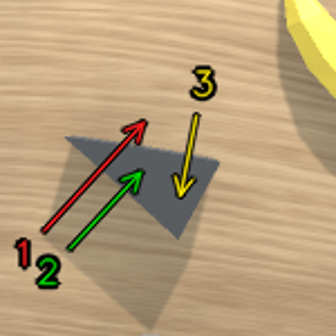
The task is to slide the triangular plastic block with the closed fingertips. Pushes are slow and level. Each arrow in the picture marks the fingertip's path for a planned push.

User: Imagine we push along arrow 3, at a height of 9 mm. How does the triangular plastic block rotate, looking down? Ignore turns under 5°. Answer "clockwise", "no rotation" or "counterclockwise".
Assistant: clockwise
